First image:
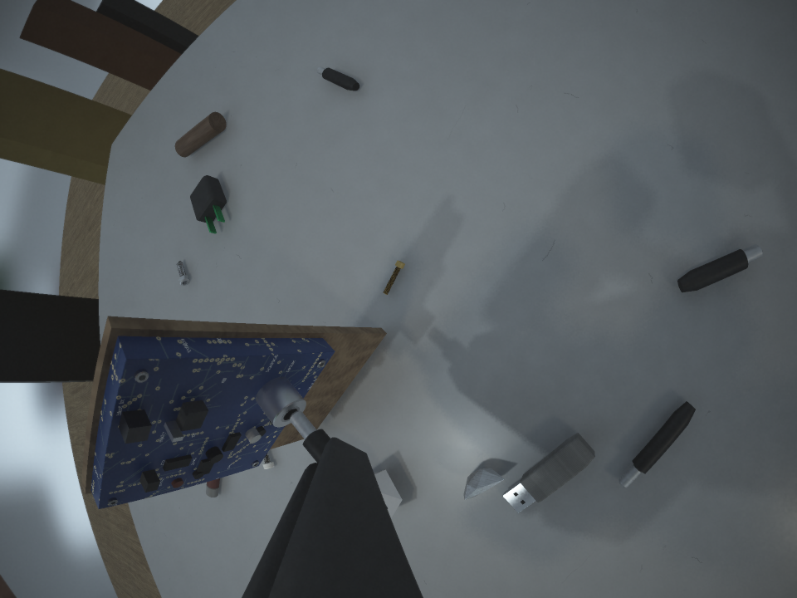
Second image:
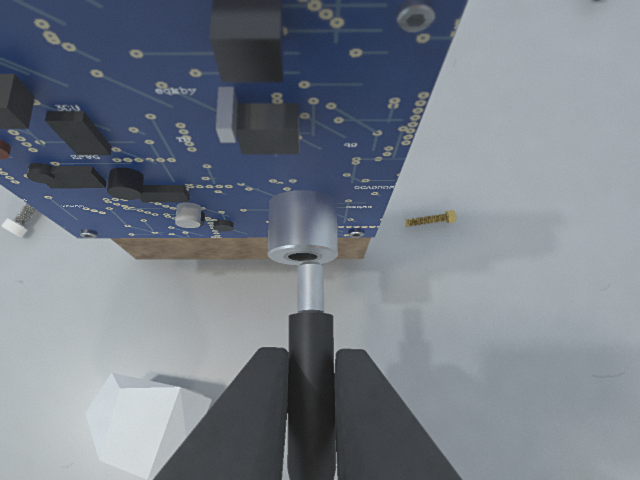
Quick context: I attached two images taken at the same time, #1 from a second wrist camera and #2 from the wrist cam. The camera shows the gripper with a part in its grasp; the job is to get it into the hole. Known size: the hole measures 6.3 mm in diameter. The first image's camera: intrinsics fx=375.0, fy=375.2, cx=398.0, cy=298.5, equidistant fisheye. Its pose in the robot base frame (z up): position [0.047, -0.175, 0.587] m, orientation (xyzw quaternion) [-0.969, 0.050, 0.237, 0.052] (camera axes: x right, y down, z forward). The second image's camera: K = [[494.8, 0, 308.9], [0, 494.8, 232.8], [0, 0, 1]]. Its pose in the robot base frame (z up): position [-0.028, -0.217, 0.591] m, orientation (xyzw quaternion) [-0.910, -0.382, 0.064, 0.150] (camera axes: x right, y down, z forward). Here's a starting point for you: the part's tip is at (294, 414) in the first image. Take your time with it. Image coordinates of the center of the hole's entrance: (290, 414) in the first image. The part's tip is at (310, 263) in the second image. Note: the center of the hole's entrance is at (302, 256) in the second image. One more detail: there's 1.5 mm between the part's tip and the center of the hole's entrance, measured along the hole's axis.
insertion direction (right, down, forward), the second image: [0.00, -0.95, 0.32]

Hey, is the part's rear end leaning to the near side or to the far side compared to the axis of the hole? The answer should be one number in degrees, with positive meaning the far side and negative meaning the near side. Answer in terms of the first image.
0
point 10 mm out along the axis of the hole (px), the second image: (302, 303)

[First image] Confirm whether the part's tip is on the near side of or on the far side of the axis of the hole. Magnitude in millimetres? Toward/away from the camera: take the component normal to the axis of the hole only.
near side, 1.2 mm
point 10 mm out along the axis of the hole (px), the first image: (306, 435)
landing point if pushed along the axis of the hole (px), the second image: (310, 256)
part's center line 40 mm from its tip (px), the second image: (311, 474)
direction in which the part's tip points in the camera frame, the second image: [0.00, -0.95, 0.32]
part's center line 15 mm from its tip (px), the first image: (320, 446)
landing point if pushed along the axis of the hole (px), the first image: (292, 411)

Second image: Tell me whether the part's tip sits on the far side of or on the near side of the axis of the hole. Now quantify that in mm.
near side, 0.2 mm

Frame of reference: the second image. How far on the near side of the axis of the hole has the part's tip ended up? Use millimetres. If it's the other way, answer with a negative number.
0.2
